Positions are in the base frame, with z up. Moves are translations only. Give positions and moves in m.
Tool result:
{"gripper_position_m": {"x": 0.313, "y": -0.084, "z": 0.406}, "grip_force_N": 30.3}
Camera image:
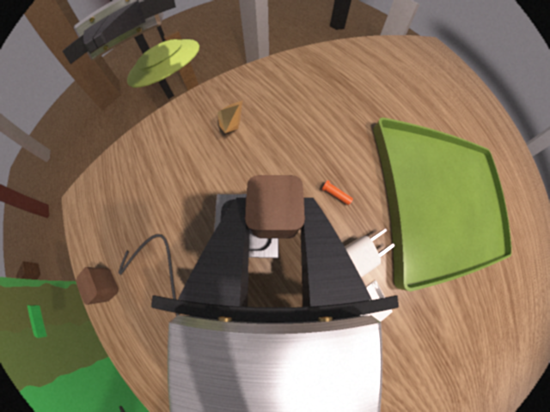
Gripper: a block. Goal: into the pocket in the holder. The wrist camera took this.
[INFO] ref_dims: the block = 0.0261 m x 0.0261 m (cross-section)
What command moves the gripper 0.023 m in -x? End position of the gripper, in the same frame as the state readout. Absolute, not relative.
{"x": 0.290, "y": -0.084, "z": 0.406}
